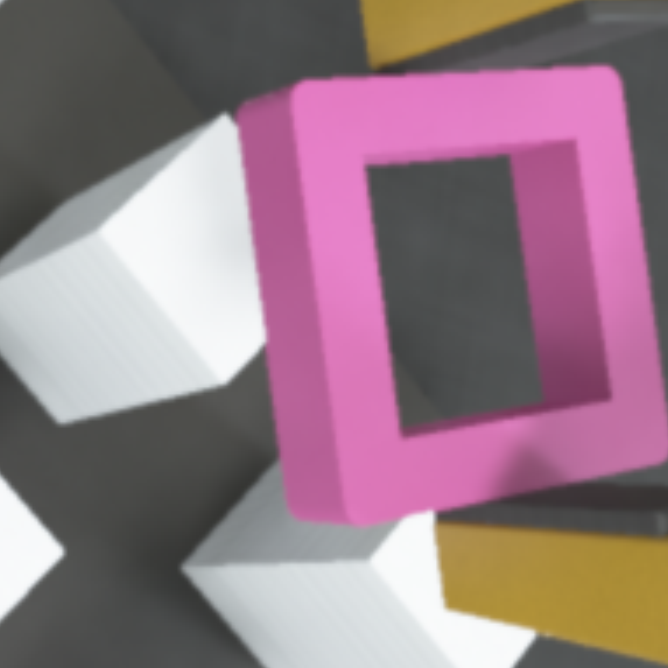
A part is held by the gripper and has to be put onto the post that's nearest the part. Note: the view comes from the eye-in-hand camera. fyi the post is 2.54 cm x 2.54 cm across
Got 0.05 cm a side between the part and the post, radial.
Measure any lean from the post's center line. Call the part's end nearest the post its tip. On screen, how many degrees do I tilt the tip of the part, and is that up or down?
5.4°, down
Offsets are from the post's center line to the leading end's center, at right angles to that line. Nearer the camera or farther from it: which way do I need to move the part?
Farther from it.
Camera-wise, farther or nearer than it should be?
Nearer
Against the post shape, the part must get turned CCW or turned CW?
CCW
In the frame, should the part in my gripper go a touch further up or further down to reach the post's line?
up
